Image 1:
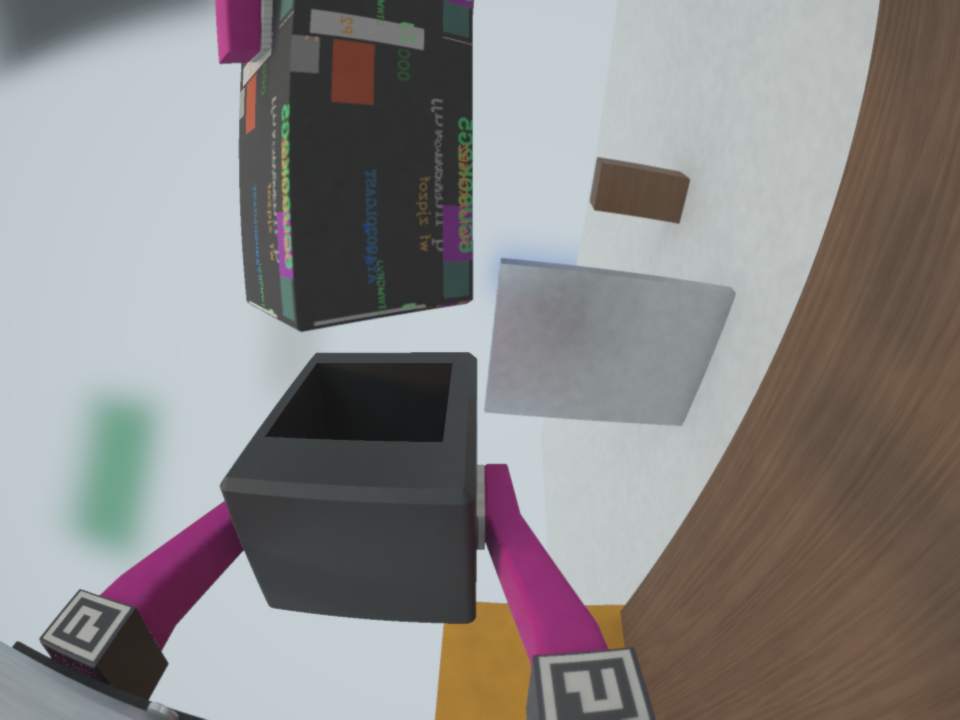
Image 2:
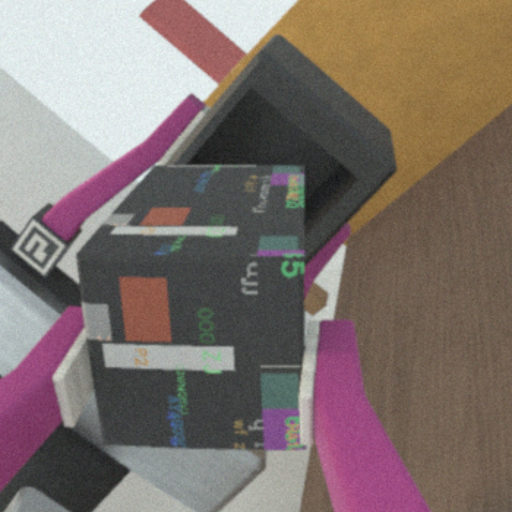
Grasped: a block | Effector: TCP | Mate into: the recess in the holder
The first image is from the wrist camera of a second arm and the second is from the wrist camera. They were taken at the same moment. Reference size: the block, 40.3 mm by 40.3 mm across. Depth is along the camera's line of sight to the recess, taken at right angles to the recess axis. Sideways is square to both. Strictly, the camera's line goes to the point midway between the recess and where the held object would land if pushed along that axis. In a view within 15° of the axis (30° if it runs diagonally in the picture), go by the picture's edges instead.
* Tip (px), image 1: [350, 303]
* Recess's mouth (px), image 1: [368, 396]
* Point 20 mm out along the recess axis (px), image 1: [360, 325]
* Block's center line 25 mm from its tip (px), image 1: [346, 195]
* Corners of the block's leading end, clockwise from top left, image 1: [251, 305], [382, 286], [467, 304], [301, 332]
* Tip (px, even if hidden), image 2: [230, 236]
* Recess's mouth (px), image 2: [260, 184]
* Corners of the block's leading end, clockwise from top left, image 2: [159, 168], [300, 168], [300, 300], [167, 299]
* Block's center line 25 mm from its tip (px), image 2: [220, 269]
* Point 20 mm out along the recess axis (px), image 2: [251, 207]
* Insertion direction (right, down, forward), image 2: [-0.01, -0.34, 0.94]
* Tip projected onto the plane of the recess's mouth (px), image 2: [246, 200]
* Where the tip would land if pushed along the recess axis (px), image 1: [362, 409]
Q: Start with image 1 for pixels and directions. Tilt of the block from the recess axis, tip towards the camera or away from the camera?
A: Towards
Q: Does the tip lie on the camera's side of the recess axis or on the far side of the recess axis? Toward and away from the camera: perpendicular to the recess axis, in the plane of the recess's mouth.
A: Camera's side
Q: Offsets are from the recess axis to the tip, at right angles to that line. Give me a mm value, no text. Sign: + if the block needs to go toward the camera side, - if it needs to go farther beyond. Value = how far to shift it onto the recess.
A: -6.9
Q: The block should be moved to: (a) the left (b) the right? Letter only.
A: b
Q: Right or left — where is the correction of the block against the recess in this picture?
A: Right
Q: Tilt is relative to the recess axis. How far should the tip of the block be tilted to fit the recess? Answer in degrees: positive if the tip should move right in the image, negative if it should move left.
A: +2°
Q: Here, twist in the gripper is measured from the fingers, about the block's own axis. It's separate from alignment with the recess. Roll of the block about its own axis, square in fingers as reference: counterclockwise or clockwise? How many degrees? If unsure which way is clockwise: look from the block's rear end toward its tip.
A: 0 degrees
